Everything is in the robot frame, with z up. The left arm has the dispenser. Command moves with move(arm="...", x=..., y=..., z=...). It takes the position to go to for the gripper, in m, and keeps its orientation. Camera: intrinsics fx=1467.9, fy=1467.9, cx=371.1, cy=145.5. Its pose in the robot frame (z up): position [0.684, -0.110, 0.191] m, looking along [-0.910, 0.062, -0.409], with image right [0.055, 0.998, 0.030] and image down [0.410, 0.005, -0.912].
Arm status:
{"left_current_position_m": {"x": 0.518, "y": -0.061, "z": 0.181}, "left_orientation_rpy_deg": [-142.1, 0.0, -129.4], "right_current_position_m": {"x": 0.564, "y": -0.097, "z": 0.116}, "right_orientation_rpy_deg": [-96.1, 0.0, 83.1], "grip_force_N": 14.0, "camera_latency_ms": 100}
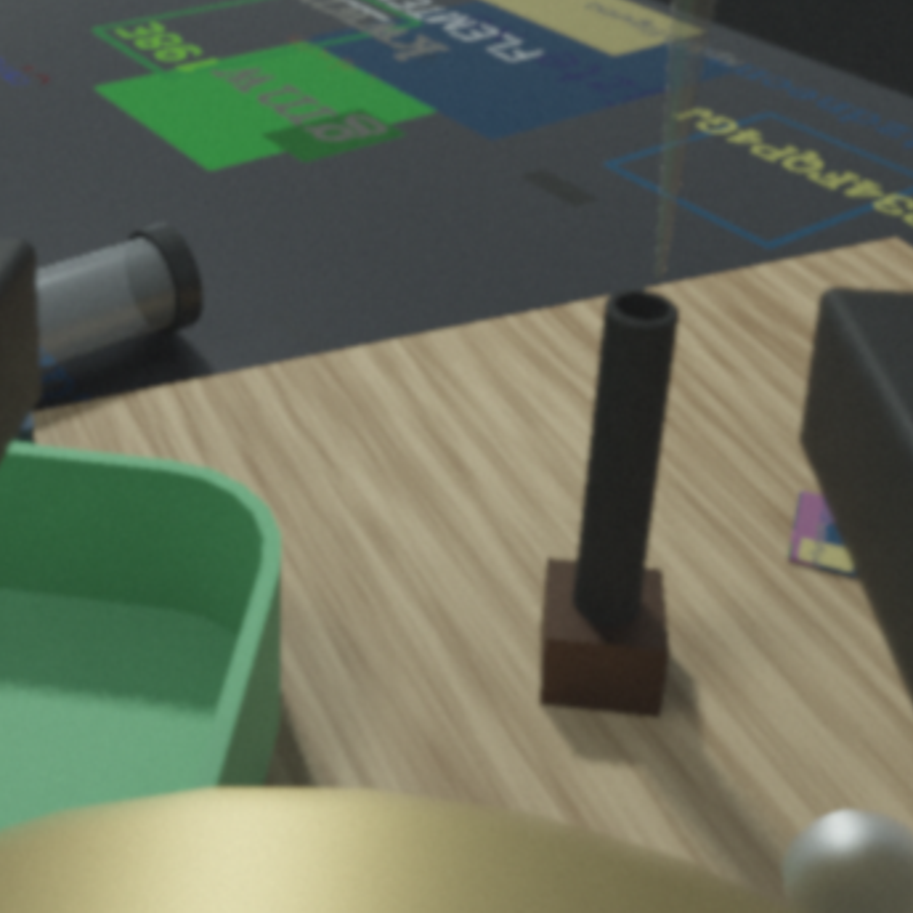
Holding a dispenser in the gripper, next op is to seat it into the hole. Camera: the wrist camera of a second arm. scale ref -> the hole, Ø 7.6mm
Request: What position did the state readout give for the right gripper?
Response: {"x": 0.564, "y": -0.097, "z": 0.116}
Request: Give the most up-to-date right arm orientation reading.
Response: [-96.1, 0.0, 83.1]
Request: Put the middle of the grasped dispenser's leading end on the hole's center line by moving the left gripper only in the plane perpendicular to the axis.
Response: move(arm="left", x=0.517, y=-0.062, z=0.181)
